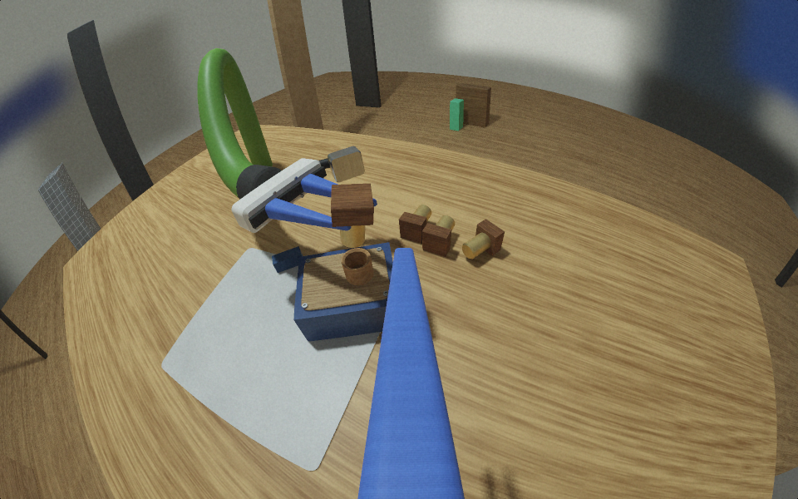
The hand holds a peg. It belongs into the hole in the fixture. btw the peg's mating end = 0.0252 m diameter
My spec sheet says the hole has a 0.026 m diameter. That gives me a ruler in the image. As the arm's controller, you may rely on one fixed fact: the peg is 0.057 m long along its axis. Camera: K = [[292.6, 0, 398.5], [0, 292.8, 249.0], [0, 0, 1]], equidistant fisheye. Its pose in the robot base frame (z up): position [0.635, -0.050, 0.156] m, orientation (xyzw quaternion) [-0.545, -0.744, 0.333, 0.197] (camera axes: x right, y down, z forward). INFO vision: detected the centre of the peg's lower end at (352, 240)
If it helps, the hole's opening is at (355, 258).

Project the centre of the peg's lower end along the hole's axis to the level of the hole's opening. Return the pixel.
(357, 259)
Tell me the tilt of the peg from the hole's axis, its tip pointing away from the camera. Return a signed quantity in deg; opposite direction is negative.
5
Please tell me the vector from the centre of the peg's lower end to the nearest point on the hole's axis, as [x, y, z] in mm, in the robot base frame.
[-0.6, -2.5, 0.0]
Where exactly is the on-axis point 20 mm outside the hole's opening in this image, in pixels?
(352, 245)
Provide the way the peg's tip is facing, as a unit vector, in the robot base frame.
[0.01, -0.17, -0.99]
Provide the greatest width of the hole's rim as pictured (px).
24 px
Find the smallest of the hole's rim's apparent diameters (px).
17 px
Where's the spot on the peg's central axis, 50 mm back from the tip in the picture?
(351, 201)
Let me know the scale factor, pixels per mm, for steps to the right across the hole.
0.9
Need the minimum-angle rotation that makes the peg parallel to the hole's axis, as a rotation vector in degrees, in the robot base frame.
[10, 0, 0]
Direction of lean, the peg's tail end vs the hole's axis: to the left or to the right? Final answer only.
Right
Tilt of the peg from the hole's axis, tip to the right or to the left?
Left
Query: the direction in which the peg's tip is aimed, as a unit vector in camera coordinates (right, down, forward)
[-0.09, 0.68, 0.73]
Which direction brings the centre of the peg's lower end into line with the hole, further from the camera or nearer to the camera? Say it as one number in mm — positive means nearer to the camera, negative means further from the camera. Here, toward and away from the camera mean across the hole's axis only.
-2
